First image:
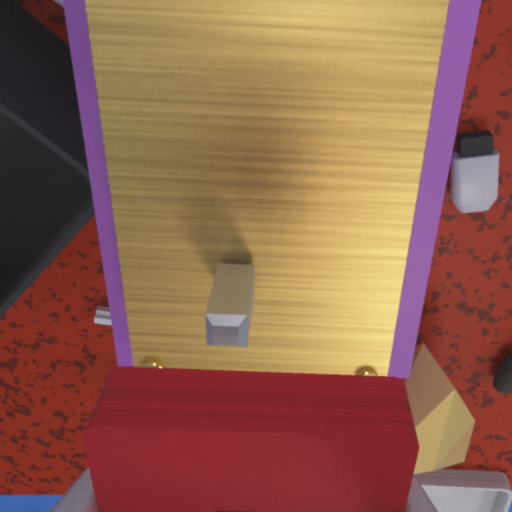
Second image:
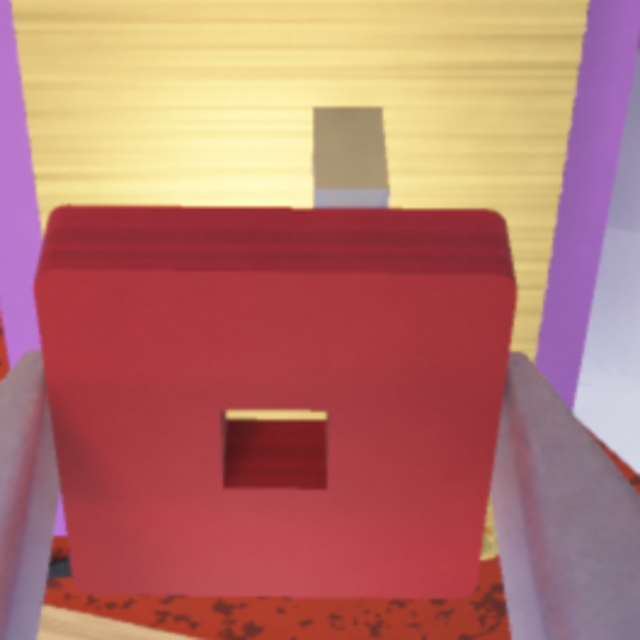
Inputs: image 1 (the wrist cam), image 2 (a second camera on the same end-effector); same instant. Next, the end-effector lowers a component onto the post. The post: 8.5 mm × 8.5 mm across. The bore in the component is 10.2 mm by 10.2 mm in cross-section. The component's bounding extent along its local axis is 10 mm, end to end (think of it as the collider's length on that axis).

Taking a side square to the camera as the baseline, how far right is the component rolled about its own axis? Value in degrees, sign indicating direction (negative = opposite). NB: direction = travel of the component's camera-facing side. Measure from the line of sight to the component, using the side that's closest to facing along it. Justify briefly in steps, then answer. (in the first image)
Across its leading end, its midline runs from (122,463) to (388,472)
Square to the camera, that would run from (121,460) to (387,475)
So it's rolled about 2° left
Answer: -2
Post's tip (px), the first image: (225,335)
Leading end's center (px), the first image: (255,468)
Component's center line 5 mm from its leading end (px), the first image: (253,498)
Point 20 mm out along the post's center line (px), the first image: (209,415)
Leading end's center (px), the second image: (276,381)
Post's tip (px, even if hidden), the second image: (352,228)
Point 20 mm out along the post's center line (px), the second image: (358,337)
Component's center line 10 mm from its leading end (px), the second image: (275,448)
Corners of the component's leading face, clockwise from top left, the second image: (45,202), (509,207), (467,529), (85,524)
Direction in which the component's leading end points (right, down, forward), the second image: [0.01, -0.69, 0.72]
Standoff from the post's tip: 28.6 mm
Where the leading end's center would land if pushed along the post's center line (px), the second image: (276,219)
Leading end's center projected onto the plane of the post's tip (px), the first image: (267,342)
